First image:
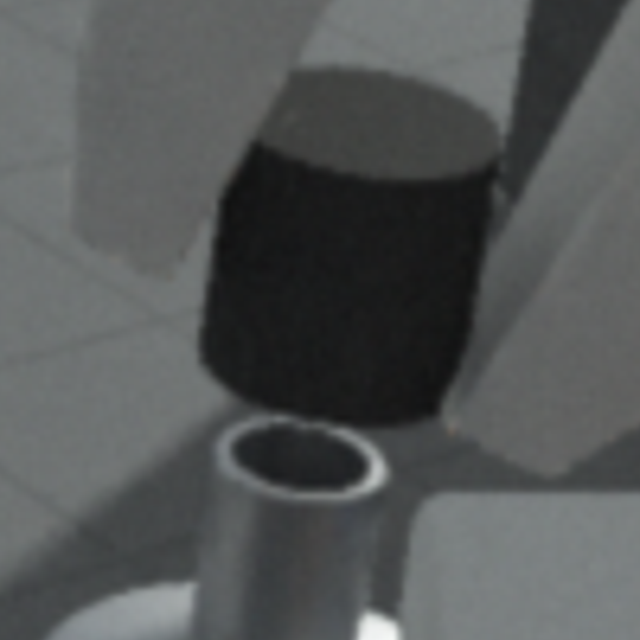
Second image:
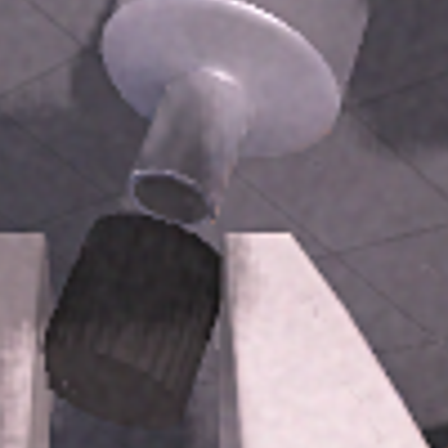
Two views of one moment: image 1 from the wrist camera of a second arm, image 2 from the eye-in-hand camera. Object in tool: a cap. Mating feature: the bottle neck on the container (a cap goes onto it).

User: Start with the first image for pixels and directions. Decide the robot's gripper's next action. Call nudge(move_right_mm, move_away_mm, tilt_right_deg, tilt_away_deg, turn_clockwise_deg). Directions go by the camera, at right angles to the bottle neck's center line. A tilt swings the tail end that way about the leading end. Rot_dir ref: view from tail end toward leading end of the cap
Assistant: nudge(-0.8, 0.7, 0, 0, 0)
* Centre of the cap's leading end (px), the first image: (329, 365)
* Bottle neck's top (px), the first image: (301, 458)
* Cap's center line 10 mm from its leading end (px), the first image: (353, 215)
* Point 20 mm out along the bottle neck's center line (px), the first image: (347, 159)
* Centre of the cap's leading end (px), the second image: (158, 256)
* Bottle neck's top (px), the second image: (170, 200)
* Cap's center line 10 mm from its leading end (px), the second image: (127, 337)
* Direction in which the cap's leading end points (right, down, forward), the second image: [0.33, -0.75, 0.58]
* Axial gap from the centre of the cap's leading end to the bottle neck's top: 7 mm
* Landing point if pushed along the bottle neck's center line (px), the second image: (178, 205)
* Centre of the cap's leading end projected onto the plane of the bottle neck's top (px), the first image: (314, 465)

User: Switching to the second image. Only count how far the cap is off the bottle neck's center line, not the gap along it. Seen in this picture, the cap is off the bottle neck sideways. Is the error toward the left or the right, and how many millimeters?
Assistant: Toward the right, 1 mm

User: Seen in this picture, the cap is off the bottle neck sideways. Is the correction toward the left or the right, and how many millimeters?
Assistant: Toward the left, 1 mm
